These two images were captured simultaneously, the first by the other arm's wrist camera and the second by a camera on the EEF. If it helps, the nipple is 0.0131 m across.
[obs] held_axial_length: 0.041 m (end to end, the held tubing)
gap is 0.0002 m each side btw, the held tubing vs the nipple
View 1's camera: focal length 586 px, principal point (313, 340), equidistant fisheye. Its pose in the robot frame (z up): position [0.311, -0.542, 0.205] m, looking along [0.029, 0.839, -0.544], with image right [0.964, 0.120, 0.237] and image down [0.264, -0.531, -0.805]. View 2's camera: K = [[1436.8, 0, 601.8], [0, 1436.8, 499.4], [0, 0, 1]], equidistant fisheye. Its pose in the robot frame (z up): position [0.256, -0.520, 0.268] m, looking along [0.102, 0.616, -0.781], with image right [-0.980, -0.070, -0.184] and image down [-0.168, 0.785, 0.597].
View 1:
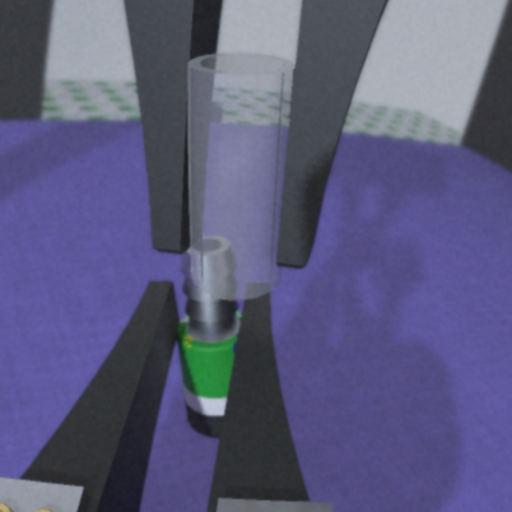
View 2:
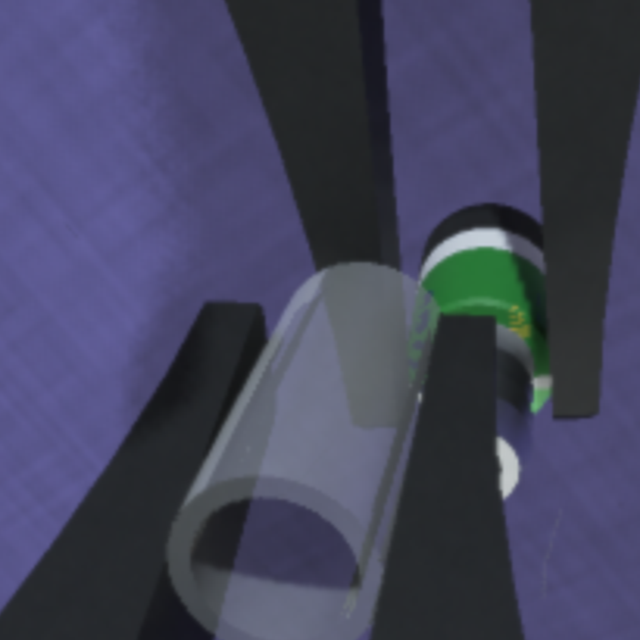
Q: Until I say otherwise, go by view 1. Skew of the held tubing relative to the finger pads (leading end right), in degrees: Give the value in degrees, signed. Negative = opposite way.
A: 0
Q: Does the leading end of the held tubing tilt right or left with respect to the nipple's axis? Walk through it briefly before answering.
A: Leading end at (236, 275)
30 mm back along its center line: (239, 124)
If it were straight, that would be at (230, 121)
The difference has a component of 8.7 px right
At about 5.97 px/mm, that's 8.7 / 5.97 = 1.5 mm
Its tail end leans asin(1.5 / 30) = 3° that way, so its leading end points left
So: left
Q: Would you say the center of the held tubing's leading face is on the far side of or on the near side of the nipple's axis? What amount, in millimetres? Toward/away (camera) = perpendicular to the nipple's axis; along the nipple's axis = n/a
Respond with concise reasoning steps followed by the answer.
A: View 1: leading end at (236, 275), nipple at (207, 245)
View 2: leading end at (366, 339), nipple at (471, 469)
Let g be the gap along the axis, d the offset away from view 1's camera, and s the offset to the right in view 1
s ≈ 5.6 mm
In view 1 it looks -6.1 mm out along the axis: 0.9 g + 0.44 d - 0.01 s = -6.1
In view 2 it looks -12.1 mm out along the axis: 0.56 g + 0.78 d + 0.28 s = -12.1
Solving: g = 2.9 mm, d = -19.6 mm
So: near side, 19.6 mm
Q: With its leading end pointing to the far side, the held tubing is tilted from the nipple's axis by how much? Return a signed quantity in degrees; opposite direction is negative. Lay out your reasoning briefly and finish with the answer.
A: Leading end at (236, 275)
30 mm back along its center line: (239, 124)
If it were straight, that would be at (230, 121)
The difference has a component of 2.8 px to the near side
At about 1.48 px/mm, that's 2.8 / 1.48 = 1.9 mm
Its tail end leans asin(1.9 / 30) = 4° that way, so its leading end points to the far side
So: 4
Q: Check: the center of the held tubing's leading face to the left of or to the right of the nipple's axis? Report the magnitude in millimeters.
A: right, 5.6 mm
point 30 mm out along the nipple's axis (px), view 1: (199, 113)
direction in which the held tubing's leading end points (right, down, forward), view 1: [-0.08, 0.78, 0.63]
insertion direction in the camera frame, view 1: [-0.03, 0.81, 0.58]
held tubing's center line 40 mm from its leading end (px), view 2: (276, 567)
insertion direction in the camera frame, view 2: [-0.03, -0.57, 0.82]
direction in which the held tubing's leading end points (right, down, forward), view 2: [0.03, -0.53, 0.85]
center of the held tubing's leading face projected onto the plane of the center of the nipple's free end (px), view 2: (369, 327)
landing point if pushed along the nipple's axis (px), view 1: (237, 287)
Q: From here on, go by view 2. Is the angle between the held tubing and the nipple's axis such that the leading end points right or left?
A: right
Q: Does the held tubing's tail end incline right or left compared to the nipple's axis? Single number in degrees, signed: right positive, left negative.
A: -4
